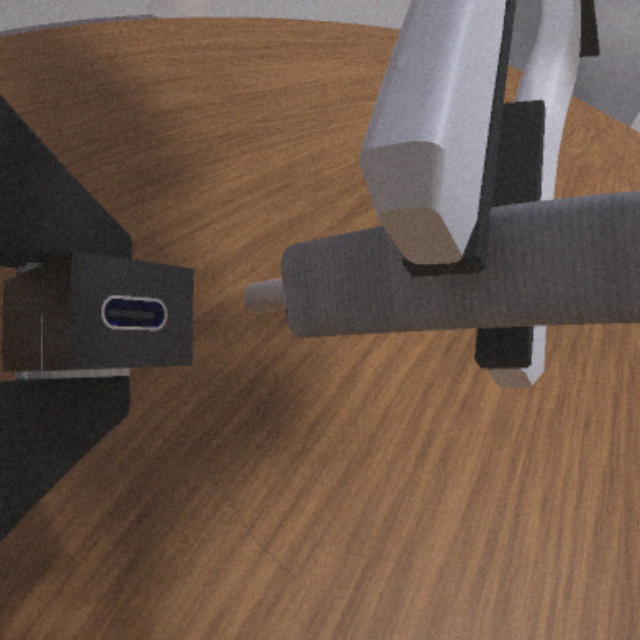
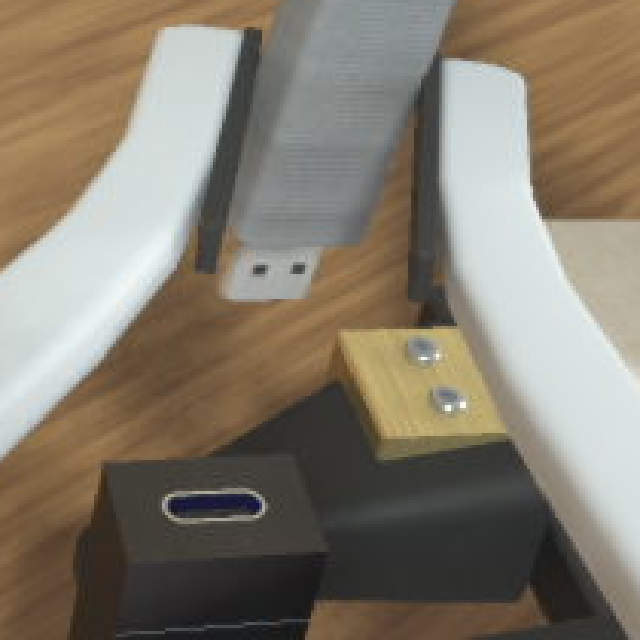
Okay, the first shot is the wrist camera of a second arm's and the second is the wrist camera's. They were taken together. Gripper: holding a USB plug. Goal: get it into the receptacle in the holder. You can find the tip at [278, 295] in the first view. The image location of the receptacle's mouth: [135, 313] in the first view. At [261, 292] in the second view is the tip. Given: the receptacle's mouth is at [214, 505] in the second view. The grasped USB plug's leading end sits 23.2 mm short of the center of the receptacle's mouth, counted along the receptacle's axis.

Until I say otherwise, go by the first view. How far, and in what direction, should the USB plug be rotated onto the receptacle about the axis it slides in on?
9.8 degrees clockwise
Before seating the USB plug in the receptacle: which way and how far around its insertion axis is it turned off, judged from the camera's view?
counterclockwise 9.8°
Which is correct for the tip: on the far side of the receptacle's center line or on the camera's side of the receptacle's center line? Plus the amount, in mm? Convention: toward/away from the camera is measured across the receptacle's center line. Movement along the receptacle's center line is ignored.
0 mm
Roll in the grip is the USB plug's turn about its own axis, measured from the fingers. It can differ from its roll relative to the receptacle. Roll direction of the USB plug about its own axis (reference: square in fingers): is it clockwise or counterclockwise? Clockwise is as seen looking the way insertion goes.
counterclockwise
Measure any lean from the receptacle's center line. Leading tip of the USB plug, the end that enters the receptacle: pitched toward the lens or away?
Away
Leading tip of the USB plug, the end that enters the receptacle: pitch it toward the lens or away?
Toward the lens
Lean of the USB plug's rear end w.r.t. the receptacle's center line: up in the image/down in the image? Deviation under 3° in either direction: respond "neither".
neither
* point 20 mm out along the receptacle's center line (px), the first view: [251, 296]
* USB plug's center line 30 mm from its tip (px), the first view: [627, 258]
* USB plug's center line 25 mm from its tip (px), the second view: [354, 36]
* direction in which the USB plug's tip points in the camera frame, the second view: [-0.31, 0.88, 0.35]
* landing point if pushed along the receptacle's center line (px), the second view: [211, 504]
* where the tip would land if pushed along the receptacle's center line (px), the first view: [136, 314]
